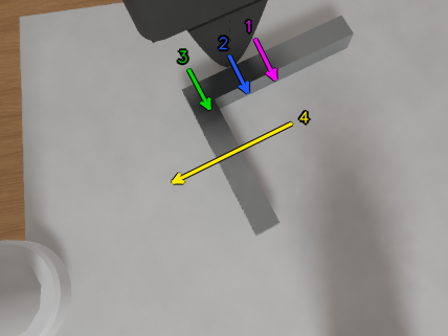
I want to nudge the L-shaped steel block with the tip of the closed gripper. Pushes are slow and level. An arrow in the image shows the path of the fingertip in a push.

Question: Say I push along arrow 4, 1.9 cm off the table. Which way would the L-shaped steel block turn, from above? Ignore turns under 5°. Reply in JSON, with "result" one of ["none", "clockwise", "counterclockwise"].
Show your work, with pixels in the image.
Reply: The push goes from [291, 123] to [173, 181].
In the image, it goes mostly left.
The center of mass is at [255, 108].
The push's line passes below the center of mass.
Pushing left, below the center of mass, turns it clockwise.
Answer: {"result": "clockwise"}
